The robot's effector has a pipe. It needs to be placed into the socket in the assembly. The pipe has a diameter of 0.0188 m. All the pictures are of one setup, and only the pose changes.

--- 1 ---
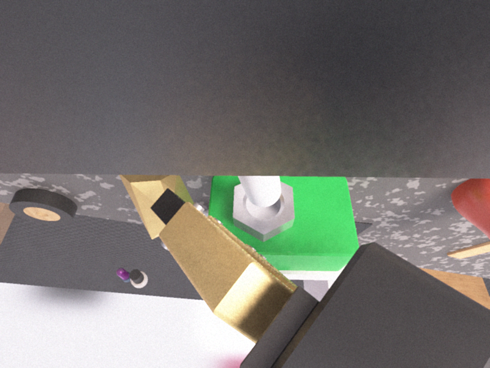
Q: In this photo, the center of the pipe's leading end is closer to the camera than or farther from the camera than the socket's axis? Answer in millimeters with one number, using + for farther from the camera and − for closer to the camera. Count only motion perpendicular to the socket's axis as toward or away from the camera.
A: -5.6

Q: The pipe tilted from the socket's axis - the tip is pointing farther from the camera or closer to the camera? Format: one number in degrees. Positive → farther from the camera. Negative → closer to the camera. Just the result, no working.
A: 9
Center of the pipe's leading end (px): (263, 190)
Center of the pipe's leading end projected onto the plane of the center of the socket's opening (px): (262, 210)

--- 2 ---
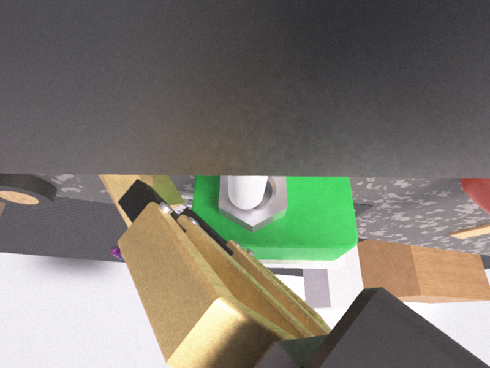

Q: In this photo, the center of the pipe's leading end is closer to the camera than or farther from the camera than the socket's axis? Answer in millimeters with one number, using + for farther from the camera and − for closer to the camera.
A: -3.5

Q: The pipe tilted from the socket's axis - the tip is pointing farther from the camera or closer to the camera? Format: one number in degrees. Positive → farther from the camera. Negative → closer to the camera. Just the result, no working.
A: 0
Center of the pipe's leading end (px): (245, 192)
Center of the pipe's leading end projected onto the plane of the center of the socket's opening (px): (245, 195)

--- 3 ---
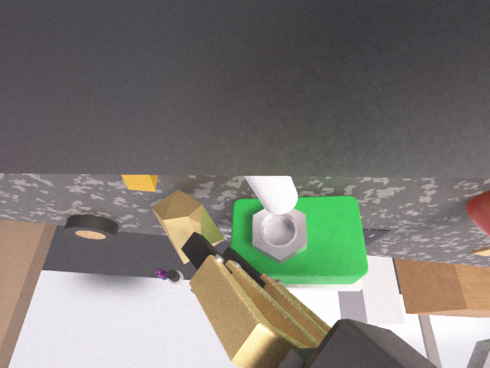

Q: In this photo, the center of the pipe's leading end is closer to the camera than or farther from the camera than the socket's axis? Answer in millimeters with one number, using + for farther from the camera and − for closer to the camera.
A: -1.9

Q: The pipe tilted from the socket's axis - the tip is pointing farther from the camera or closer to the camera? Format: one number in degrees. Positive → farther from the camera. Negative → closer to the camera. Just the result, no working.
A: -5
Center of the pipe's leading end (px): (279, 198)
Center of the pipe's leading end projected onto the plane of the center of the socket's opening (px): (281, 231)

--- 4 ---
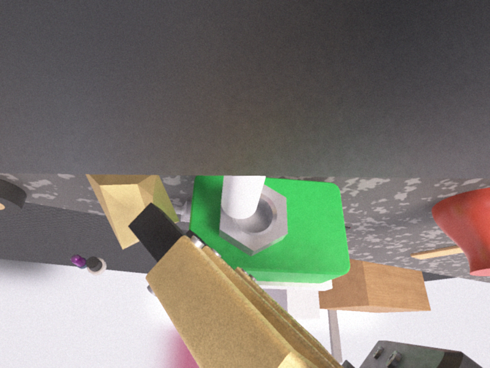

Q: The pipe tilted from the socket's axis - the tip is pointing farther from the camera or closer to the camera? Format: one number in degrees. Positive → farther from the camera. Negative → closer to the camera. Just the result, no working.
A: -9
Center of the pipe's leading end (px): (239, 203)
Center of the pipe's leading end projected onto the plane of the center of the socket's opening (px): (237, 210)

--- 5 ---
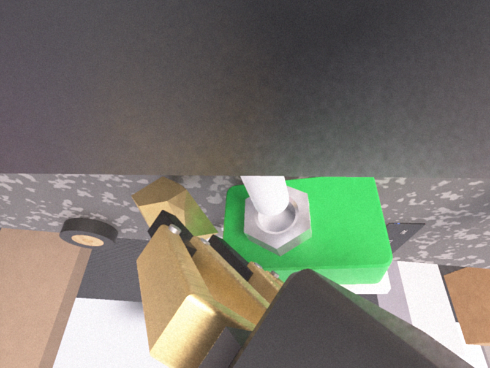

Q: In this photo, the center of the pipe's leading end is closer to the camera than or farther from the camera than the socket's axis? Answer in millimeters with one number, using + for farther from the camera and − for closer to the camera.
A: -0.4

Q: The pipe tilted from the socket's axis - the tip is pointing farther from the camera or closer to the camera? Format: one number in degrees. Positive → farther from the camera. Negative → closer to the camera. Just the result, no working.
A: 0
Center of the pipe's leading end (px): (271, 199)
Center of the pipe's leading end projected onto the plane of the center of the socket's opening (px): (276, 213)

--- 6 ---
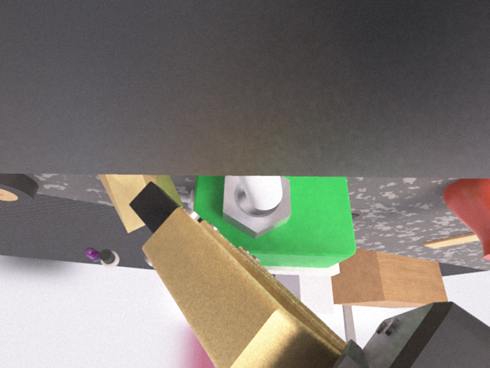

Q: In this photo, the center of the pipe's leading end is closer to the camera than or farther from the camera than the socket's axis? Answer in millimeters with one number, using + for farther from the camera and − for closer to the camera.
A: -0.4
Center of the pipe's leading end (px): (264, 193)
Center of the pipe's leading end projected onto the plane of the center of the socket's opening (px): (263, 197)

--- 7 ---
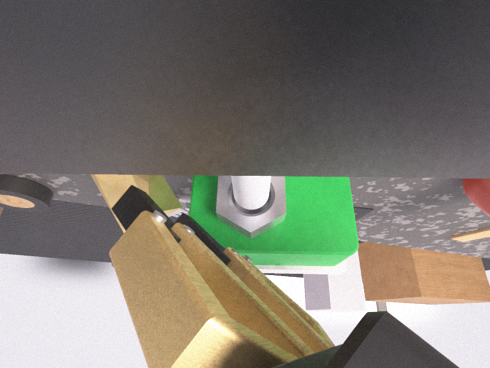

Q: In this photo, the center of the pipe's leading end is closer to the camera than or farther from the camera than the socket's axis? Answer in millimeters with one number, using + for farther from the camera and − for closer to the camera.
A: 0.0

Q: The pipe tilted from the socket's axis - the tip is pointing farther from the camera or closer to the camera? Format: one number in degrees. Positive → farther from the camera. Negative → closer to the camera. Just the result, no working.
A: 0
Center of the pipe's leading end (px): (251, 193)
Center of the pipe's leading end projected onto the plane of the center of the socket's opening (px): (251, 193)

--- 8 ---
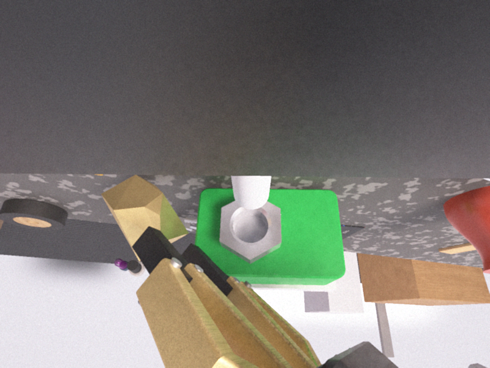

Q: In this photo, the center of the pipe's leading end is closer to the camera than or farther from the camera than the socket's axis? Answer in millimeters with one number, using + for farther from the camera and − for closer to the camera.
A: 8.7

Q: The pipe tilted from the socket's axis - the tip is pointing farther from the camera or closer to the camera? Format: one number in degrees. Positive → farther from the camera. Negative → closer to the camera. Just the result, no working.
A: 0
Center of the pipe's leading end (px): (251, 193)
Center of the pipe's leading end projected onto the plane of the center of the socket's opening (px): (251, 211)
